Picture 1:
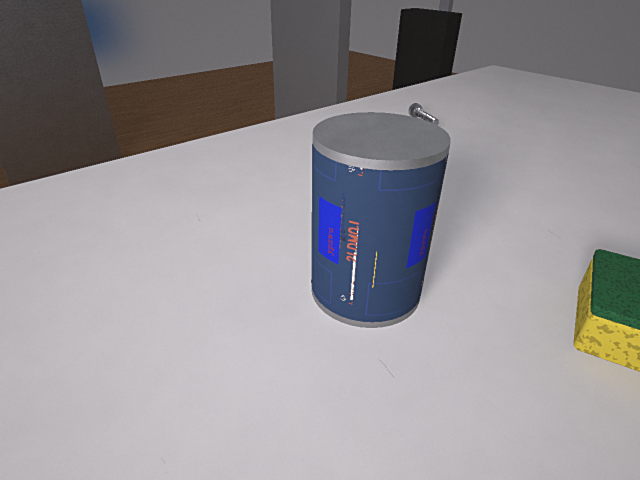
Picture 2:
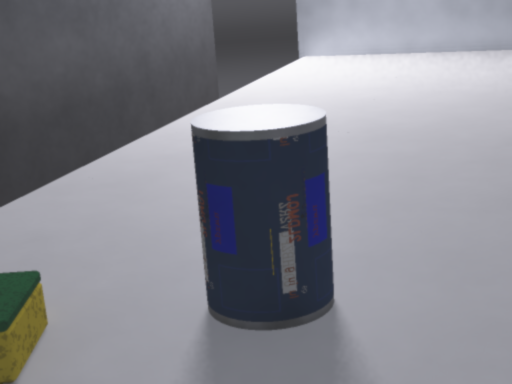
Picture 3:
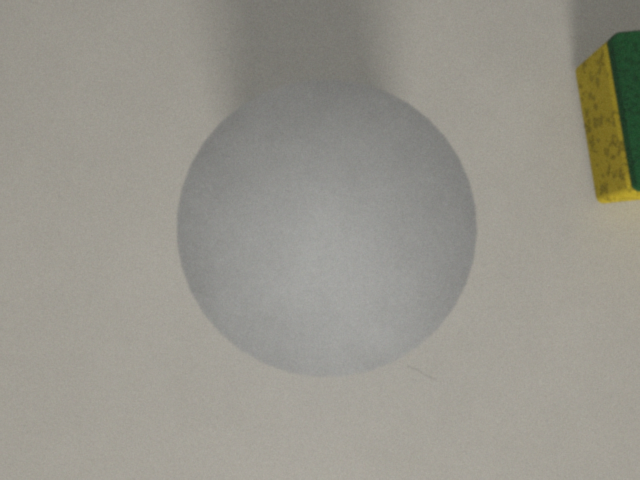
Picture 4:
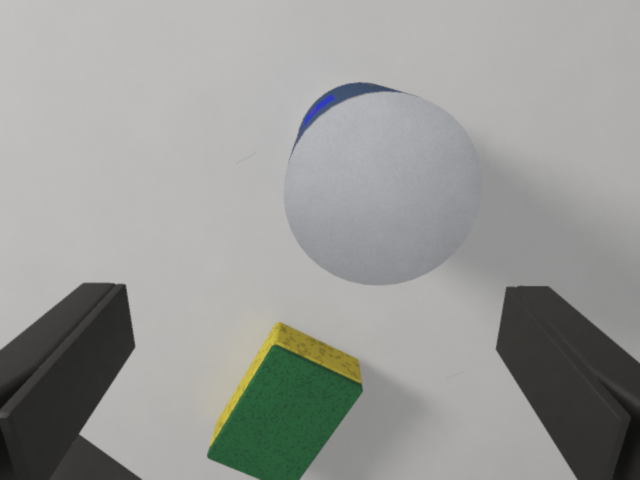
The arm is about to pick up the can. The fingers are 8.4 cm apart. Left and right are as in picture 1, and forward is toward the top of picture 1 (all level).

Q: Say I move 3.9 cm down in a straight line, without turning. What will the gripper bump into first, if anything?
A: Nothing
